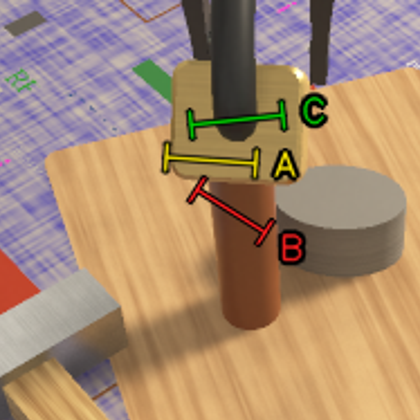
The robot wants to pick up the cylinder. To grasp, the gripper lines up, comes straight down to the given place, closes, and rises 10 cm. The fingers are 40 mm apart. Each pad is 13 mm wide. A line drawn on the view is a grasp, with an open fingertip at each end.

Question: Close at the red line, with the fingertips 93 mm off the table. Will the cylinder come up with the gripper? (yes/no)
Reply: no
